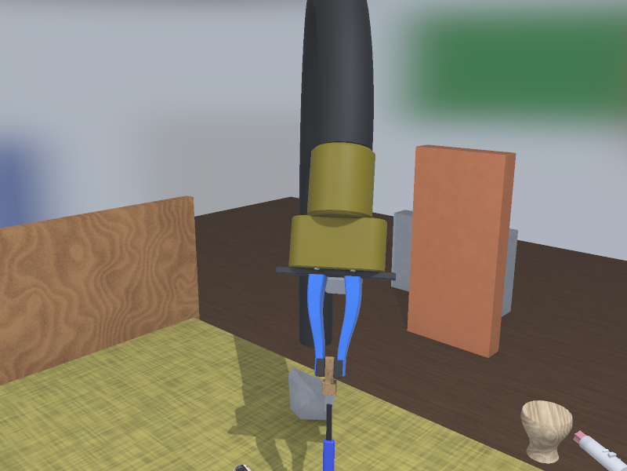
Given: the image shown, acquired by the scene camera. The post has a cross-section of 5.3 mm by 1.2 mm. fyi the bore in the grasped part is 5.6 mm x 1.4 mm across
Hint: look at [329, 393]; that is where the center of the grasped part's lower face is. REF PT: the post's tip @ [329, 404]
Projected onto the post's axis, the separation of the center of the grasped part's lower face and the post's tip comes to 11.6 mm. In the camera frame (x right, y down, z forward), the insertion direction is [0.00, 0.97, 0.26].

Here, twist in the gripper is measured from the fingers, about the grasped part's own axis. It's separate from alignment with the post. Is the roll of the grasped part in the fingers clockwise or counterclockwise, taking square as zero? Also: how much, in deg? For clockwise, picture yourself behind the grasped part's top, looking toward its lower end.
Hard to tell from this view: probably between 4° clockwise and 29° counterclockwise. I'd look again from closer, or from another side.

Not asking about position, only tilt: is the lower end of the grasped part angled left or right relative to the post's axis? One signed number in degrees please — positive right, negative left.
0

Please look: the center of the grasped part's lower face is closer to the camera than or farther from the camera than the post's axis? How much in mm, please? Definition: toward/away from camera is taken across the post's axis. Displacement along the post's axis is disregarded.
0.1 mm farther

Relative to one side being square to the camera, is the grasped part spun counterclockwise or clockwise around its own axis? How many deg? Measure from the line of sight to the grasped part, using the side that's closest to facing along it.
Can't tell exactly from this view: somewhere between 27° clockwise and 6° counterclockwise. I'd look again from closer, or from another side.

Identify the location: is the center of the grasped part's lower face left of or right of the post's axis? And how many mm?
0.0 mm

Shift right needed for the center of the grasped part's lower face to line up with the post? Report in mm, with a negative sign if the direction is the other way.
0.0

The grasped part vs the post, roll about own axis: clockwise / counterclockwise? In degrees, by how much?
Unclear from this view: probably between 6° clockwise and 27° counterclockwise. I'd look again from closer, or from another side.
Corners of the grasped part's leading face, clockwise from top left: [323, 390], [336, 391], [335, 396], [322, 394]
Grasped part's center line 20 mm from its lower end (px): [329, 373]
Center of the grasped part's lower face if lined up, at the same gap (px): [329, 393]
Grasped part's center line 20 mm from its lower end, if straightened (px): [329, 373]
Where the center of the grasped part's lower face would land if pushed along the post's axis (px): [329, 404]
